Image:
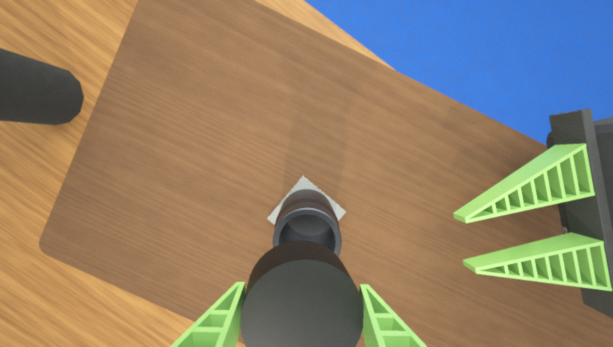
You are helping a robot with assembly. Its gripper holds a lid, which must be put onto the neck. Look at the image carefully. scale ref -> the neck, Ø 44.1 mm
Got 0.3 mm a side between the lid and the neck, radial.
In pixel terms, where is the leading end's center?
[299, 289]

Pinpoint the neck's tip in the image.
[307, 242]

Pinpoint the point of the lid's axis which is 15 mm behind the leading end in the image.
[301, 307]

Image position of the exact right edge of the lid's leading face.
[349, 288]

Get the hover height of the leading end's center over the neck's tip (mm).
43.5

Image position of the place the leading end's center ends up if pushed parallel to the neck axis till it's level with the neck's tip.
[300, 255]

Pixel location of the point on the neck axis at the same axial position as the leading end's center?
[307, 272]

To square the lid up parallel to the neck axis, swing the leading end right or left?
right

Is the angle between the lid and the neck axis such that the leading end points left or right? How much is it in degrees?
5.6 deg left

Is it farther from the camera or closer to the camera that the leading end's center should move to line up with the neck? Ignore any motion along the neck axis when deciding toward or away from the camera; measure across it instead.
closer
